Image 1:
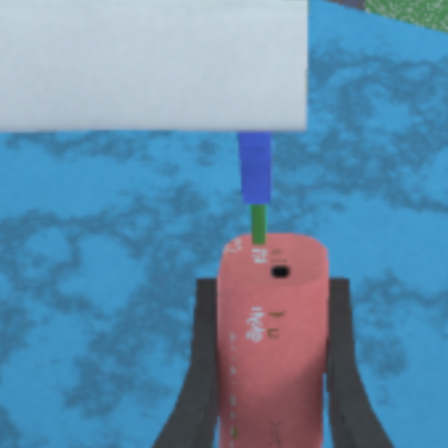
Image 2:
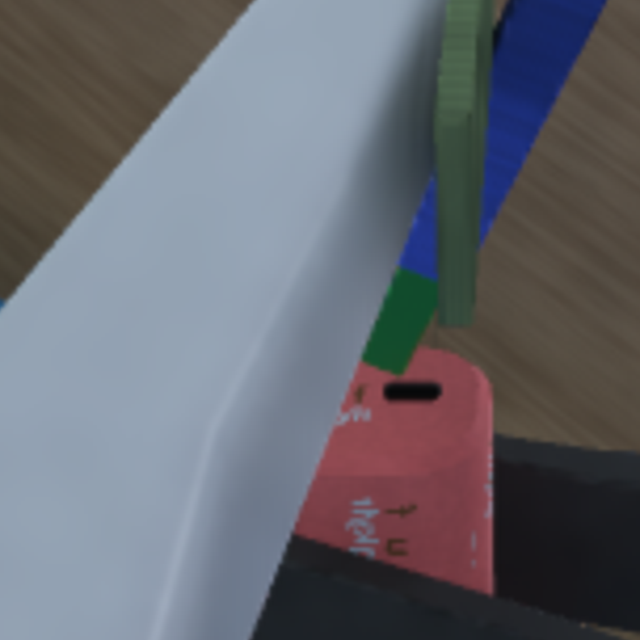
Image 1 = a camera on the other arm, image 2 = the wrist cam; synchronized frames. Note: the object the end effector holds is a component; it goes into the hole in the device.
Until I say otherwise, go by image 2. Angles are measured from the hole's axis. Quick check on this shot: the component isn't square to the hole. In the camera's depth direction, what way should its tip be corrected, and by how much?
Toward the camera, 3°

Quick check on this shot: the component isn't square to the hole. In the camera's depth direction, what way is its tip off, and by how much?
Away from the camera, 3°

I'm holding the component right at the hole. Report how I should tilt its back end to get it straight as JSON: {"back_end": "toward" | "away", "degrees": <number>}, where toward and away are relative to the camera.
{"back_end": "away", "degrees": 3}

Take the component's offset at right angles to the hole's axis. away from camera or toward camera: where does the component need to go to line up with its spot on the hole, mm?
away from camera, 3 mm

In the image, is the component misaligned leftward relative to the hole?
Yes

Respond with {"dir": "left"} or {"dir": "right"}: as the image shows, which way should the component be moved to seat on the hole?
{"dir": "right"}

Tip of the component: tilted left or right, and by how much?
Left by 24°
